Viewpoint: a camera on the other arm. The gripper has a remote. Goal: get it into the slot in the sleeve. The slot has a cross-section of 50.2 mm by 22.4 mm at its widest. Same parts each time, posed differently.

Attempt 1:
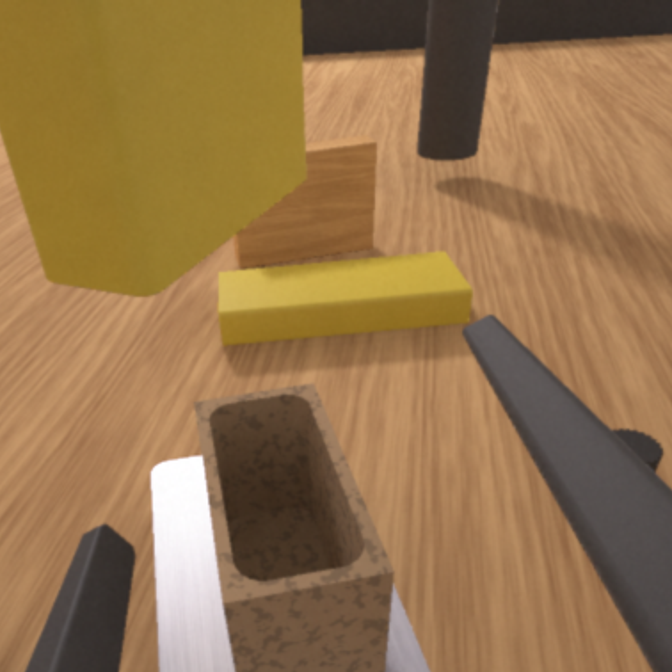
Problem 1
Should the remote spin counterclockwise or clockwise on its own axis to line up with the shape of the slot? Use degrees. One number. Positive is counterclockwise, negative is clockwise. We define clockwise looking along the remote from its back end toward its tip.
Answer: +36
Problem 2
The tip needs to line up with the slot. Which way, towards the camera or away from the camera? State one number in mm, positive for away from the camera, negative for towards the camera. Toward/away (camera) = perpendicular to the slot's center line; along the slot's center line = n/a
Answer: +2.5
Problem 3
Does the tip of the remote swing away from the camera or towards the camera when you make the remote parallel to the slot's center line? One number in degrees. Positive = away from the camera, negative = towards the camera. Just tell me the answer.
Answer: 0
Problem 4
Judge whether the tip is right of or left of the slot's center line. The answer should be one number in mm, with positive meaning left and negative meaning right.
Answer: +9.0
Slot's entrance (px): x=276, y=472
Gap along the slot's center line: 50.7 mm

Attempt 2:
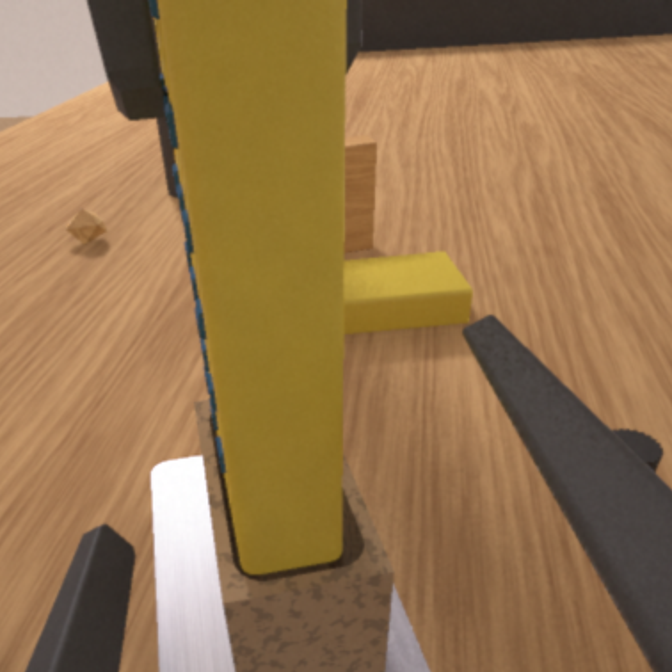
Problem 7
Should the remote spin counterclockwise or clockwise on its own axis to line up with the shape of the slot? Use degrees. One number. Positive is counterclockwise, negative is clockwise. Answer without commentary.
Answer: 0
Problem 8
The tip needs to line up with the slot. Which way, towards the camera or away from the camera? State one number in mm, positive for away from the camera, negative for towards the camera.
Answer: +2.0
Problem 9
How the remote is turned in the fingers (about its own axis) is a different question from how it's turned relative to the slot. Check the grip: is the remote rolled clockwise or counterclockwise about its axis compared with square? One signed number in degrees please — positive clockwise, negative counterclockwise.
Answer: 0
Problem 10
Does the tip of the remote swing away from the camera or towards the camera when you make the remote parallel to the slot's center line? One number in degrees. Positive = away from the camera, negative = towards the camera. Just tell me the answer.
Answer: 0
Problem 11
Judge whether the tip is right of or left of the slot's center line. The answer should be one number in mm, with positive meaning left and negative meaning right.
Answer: +1.3
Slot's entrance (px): x=276, y=472
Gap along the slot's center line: 0.4 mm

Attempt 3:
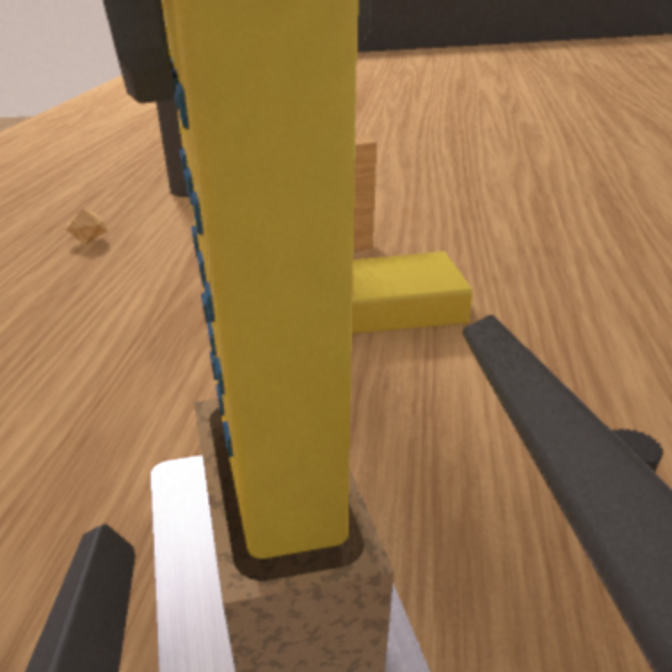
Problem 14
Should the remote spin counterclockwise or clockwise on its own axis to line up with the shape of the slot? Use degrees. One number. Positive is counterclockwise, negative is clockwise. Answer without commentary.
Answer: 0
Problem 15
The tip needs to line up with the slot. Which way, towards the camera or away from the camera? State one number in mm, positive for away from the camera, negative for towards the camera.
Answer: 0.0
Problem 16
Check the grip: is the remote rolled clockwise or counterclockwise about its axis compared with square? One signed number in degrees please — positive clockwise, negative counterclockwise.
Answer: 0
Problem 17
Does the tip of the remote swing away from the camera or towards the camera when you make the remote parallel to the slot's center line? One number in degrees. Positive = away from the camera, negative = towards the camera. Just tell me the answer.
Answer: 0
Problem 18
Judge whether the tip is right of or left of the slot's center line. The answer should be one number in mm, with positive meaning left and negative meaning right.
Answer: 0.0
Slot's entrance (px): x=276, y=472
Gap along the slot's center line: 2.0 mm
